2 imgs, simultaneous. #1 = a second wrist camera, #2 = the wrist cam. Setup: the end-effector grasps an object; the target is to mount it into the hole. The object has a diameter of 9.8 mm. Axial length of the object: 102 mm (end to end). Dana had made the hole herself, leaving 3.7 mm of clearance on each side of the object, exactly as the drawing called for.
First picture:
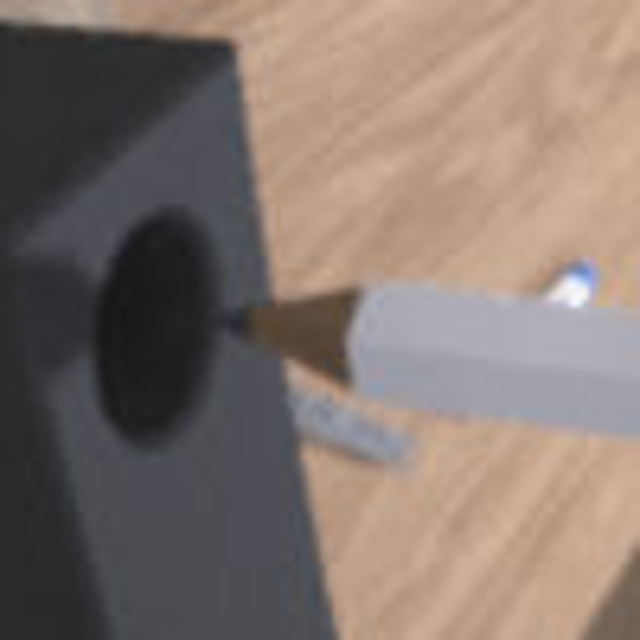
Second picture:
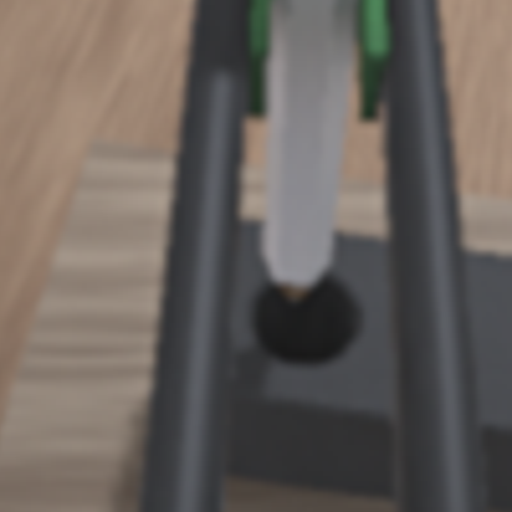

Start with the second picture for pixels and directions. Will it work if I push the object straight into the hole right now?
Yes. It's lined up and straight, so guide it straight in.
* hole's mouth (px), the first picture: (161, 329)
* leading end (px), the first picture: (221, 319)
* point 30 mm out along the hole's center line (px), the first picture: (521, 382)
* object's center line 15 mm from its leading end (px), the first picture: (400, 343)
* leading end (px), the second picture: (293, 299)
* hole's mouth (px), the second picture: (304, 316)
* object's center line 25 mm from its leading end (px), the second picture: (300, 216)
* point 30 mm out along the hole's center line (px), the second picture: (315, 219)
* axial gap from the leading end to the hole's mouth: 6 mm
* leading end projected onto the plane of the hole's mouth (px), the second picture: (292, 317)
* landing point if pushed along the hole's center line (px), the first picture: (154, 309)
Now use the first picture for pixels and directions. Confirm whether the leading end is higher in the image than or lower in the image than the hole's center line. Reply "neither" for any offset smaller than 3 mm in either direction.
neither
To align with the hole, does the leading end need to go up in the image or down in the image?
down
